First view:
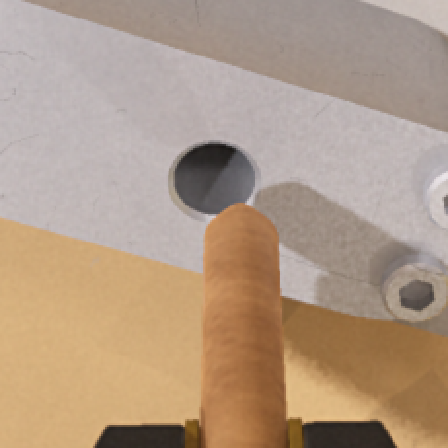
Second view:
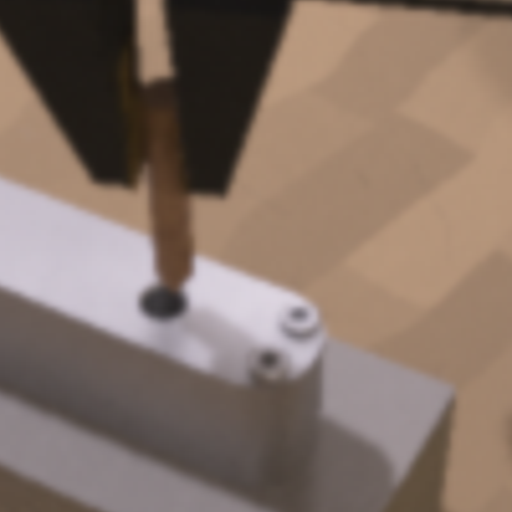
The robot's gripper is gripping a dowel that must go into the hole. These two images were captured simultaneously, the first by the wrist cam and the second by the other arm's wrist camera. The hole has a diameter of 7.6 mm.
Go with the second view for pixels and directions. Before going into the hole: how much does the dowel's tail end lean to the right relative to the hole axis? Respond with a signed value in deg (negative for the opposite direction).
-1.1

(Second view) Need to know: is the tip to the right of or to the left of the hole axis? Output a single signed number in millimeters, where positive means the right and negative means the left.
2

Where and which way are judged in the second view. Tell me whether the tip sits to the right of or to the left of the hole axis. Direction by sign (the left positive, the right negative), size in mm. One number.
-2

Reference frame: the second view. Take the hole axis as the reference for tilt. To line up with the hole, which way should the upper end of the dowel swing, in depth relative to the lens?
Away from the lens

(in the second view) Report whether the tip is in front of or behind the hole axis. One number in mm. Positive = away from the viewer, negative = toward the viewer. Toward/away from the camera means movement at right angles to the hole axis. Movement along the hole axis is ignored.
-1

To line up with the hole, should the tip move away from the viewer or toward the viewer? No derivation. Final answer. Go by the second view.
Away
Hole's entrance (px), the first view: (214, 182)
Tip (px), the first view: (240, 214)
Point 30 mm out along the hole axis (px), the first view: (214, 374)
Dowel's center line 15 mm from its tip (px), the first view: (242, 317)
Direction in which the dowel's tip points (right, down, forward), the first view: [-0.02, -0.62, 0.78]
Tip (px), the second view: (175, 284)
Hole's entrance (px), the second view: (163, 301)
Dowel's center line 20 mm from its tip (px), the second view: (170, 203)
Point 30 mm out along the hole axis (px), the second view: (157, 170)
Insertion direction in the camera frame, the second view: [0.01, 0.72, 0.69]
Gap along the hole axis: 5 mm
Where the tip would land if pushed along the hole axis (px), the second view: (176, 305)
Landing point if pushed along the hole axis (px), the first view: (239, 187)

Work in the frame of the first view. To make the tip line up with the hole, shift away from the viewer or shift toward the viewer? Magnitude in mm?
Toward, 1 mm
